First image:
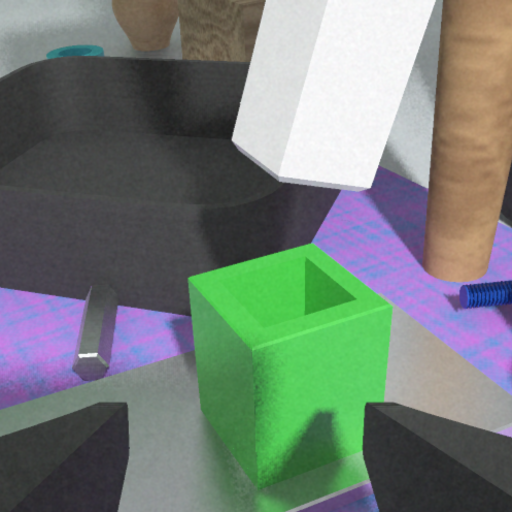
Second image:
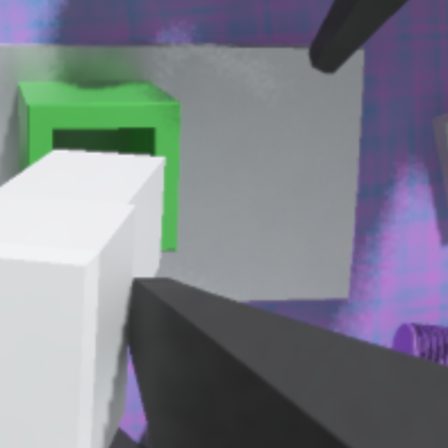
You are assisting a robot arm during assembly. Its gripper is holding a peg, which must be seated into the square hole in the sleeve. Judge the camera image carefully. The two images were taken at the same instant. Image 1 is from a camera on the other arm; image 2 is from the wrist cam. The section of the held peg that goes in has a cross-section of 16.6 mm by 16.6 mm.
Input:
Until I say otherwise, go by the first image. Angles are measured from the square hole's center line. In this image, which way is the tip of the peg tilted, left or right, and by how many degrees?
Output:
Left, 17 degrees

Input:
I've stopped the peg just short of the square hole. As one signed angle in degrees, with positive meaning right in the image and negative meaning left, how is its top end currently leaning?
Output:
17°

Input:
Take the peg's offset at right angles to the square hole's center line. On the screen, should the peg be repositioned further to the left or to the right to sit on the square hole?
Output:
It should be repositioned further to the left.

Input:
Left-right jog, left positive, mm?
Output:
2.0 mm

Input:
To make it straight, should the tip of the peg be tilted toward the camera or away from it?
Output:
The tip should be tilted 9° away from the camera.

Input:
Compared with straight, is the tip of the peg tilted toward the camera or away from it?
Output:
The tip is tilted 9° toward the camera.

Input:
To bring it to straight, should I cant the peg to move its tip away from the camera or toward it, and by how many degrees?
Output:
Tip away from the camera, 9°
